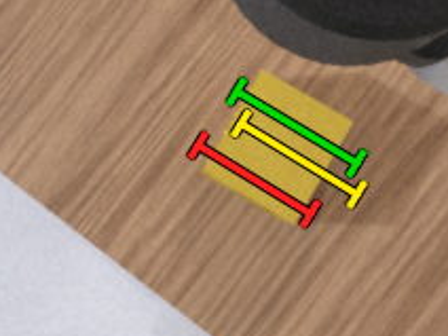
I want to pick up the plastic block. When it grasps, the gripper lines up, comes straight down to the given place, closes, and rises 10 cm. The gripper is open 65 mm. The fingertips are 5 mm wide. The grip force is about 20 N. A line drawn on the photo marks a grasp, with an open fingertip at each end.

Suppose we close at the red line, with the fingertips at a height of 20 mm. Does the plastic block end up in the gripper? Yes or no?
Yes
